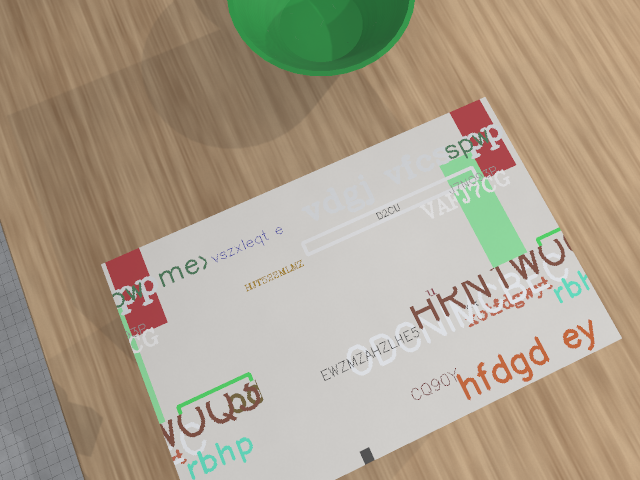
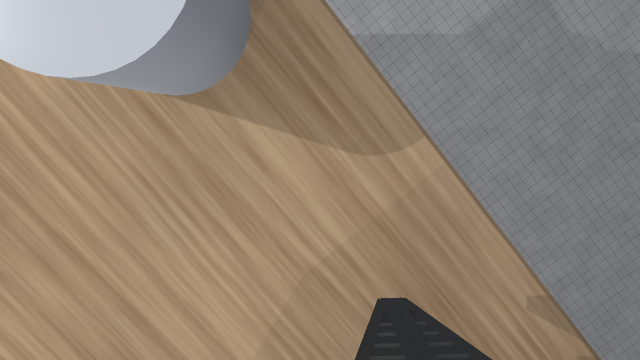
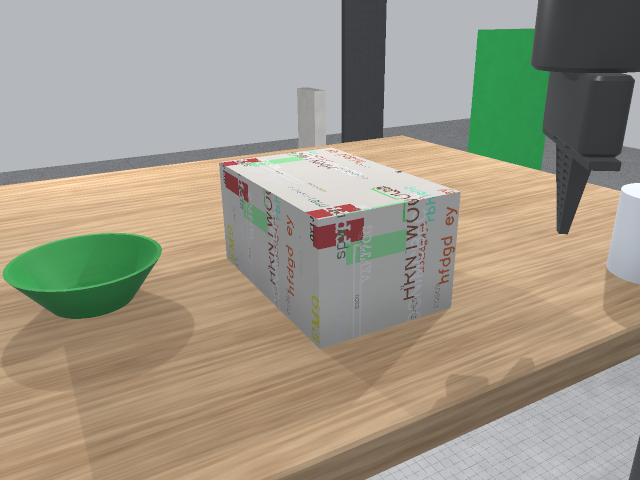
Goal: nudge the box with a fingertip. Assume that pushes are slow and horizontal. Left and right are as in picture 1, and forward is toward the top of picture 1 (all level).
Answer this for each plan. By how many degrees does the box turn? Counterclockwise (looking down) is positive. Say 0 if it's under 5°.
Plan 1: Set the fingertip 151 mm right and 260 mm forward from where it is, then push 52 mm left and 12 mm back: 15
